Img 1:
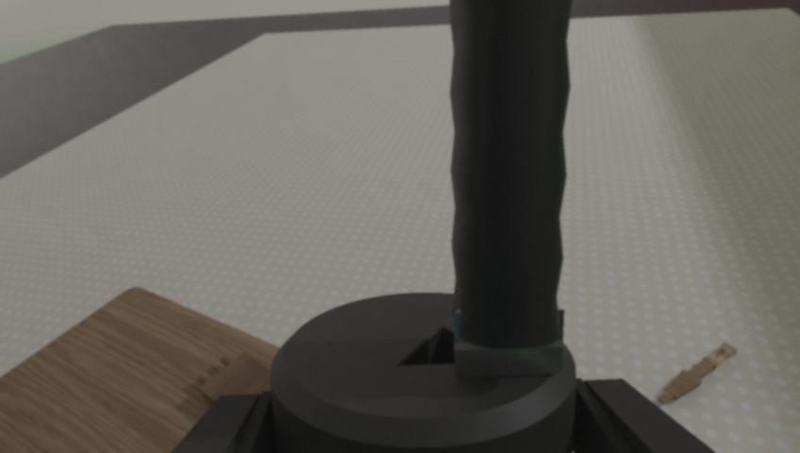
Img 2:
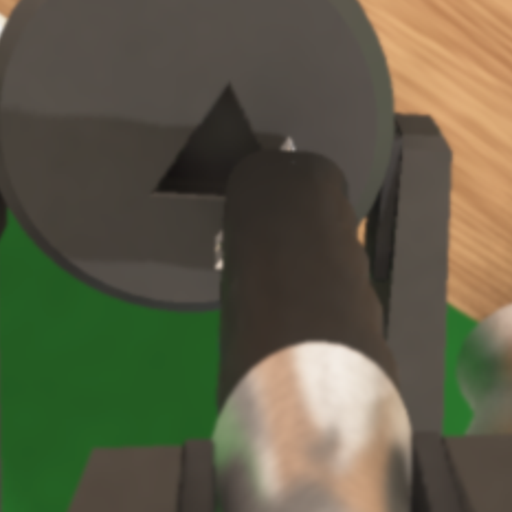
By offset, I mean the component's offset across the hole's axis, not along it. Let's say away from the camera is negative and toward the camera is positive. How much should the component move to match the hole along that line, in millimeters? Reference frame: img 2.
+5.5 mm

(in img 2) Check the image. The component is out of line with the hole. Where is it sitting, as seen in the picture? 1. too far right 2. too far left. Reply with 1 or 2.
1

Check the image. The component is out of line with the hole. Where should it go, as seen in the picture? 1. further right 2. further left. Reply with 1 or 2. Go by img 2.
2

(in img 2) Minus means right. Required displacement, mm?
6.3 mm
